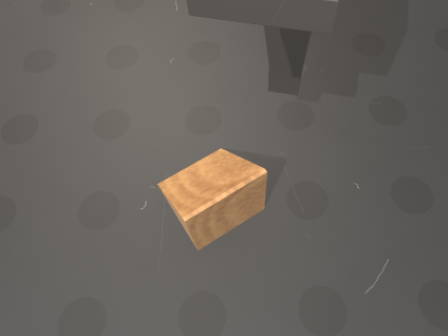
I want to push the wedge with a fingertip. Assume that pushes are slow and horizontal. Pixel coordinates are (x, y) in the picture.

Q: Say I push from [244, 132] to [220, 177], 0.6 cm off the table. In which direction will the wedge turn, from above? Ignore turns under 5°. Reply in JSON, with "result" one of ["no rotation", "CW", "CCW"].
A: {"result": "CCW"}
